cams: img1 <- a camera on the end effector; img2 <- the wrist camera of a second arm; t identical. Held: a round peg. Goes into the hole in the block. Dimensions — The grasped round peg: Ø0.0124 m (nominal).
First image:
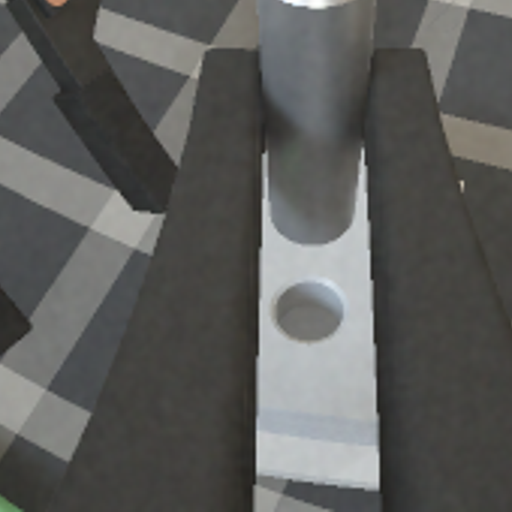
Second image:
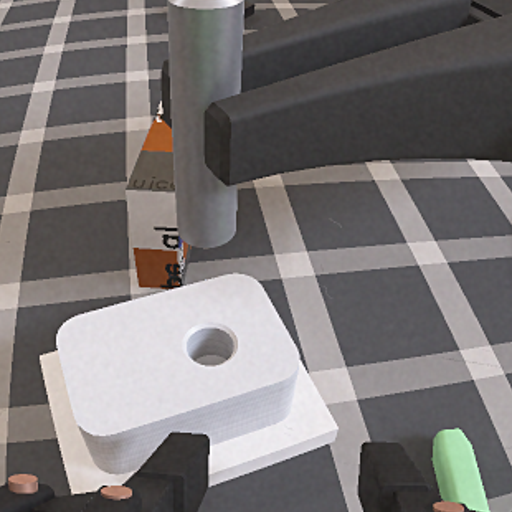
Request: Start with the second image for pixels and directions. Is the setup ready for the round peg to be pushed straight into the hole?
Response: Yes. It's lined up and straight, so slide it straight in.
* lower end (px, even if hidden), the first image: [312, 212]
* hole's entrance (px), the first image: [309, 309]
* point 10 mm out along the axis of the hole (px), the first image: [309, 288]
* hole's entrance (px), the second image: [210, 343]
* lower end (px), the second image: [206, 231]
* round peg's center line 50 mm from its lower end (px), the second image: [206, 3]
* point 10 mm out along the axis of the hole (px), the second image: [209, 319]
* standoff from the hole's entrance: 38.7 mm
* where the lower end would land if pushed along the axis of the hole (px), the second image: [209, 343]
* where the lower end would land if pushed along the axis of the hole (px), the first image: [309, 308]

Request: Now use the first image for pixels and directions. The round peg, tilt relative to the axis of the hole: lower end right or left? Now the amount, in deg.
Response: 0°

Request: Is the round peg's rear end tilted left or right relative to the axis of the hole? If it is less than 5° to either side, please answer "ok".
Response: ok
